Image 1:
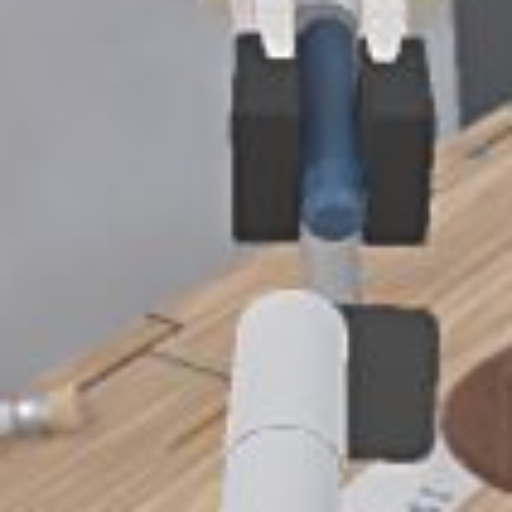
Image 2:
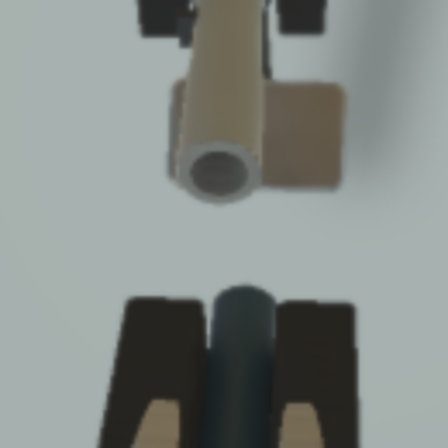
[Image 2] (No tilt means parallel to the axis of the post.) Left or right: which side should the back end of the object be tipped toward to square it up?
Right

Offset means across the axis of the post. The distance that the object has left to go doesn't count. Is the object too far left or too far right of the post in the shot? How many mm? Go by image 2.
Left, 5 mm

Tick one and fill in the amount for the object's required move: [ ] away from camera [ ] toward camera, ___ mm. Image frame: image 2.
Toward camera, 1 mm

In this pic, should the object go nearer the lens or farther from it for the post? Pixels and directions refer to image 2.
Nearer

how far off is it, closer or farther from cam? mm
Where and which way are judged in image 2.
farther, 1 mm
